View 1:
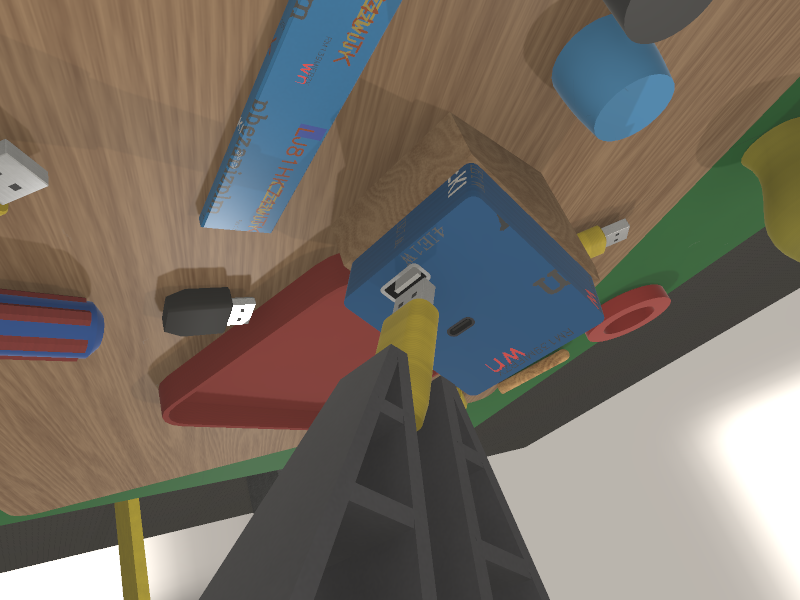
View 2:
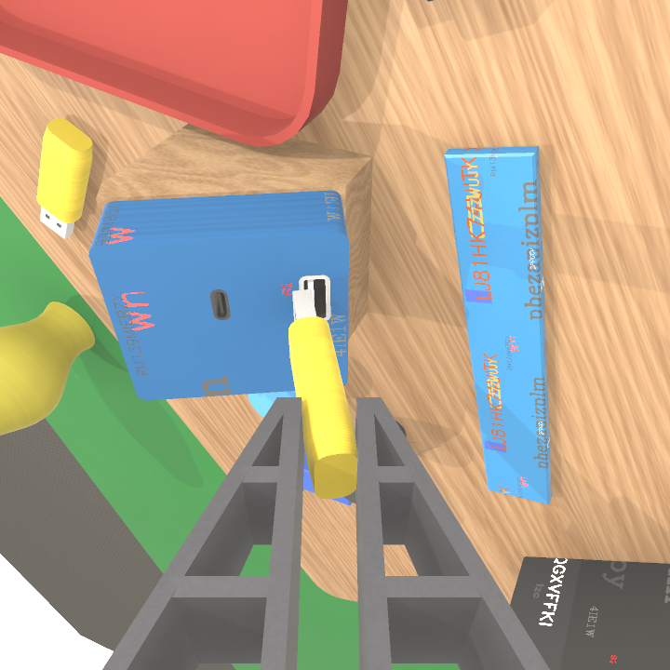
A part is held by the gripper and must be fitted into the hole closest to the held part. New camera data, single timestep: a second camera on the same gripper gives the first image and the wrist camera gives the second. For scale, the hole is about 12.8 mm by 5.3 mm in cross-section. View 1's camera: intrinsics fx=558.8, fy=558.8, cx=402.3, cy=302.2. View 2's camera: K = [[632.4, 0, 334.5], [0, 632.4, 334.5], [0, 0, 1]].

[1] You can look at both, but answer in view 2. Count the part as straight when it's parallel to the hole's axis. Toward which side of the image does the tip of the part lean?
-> Left
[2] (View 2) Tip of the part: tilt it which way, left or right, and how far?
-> 5° to the right
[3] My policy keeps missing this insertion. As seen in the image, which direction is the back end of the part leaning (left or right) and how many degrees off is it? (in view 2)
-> Right, 5 degrees
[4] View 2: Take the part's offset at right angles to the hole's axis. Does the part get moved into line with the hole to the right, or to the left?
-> right
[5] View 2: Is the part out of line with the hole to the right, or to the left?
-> left
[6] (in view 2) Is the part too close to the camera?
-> No.
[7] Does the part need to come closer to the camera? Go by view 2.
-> Yes.
